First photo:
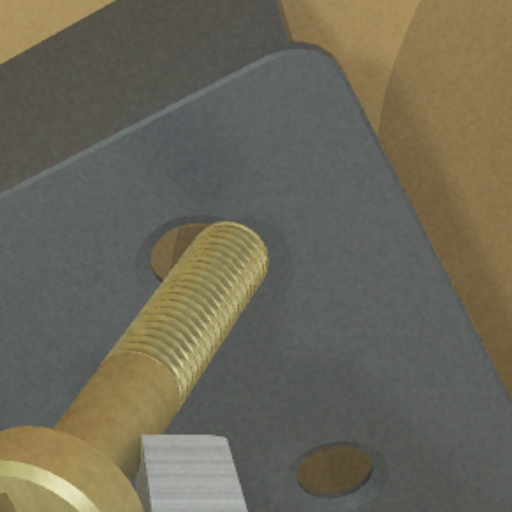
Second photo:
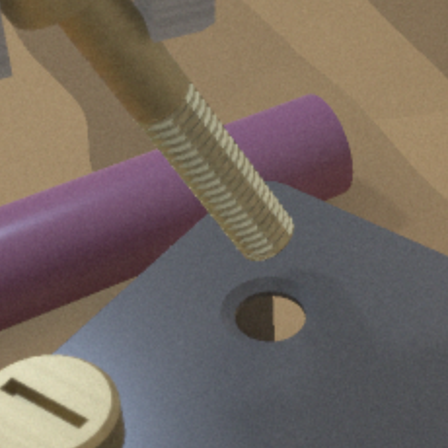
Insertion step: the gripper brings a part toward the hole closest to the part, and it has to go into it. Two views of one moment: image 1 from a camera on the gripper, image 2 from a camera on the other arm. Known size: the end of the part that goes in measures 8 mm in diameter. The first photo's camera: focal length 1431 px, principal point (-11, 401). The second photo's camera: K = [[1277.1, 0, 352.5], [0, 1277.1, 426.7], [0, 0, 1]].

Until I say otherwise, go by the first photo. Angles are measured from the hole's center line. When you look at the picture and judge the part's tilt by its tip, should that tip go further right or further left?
The tip should go further left.
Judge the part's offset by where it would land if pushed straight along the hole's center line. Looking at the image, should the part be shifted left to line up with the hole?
Yes
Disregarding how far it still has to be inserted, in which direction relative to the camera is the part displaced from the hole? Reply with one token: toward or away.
toward
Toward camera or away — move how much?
5 mm away from the camera.
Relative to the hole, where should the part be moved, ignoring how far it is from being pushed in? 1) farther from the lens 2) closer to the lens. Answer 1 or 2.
1
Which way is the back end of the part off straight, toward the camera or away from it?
Toward the camera, by 13°.
